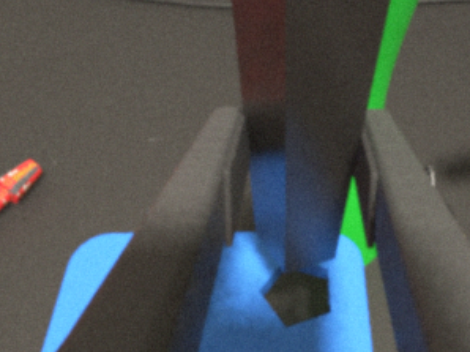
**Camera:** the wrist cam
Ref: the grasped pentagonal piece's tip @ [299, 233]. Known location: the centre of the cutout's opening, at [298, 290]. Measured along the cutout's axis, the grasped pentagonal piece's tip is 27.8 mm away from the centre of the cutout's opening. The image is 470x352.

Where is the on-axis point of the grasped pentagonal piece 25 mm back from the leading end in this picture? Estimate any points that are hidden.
[301, 191]
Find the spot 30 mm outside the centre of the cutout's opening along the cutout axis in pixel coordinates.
[299, 235]
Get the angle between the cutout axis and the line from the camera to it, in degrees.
26
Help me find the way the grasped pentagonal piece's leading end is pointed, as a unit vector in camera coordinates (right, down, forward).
[-0.02, 0.57, 0.82]
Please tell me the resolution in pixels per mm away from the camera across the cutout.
3.2
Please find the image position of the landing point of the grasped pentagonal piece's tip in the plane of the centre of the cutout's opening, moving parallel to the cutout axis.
[298, 284]
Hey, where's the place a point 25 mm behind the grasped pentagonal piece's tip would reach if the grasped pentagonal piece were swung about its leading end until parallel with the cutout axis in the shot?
[300, 175]
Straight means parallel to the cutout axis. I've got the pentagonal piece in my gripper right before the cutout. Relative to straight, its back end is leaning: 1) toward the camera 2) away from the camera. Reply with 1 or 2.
1
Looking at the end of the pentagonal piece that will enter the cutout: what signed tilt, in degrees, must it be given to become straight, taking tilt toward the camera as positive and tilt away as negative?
10°
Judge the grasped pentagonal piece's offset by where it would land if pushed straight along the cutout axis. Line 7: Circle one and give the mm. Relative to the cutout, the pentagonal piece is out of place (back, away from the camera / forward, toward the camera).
Back, away from the camera, 1.9 mm
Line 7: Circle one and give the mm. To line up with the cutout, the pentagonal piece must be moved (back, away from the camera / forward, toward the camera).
Forward, toward the camera, 1.9 mm
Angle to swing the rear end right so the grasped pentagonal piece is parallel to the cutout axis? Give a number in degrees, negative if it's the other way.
-1
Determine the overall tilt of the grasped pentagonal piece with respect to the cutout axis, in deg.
10
